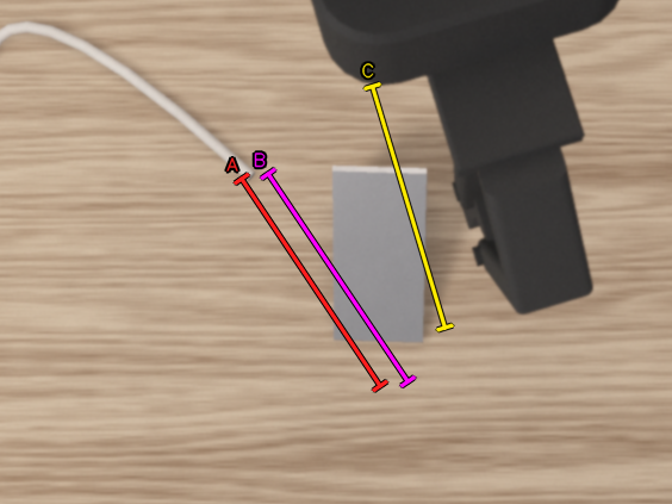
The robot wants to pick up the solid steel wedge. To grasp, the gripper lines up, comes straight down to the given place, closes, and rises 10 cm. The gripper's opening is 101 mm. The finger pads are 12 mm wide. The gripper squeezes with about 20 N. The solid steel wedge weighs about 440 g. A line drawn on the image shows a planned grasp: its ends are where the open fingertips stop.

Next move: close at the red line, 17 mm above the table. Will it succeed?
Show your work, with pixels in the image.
Open fingertips: [241, 178] and [380, 385]
Way in: clear.
Between the pads: nothing. They close 1 mm to the side of it.
Answer: No
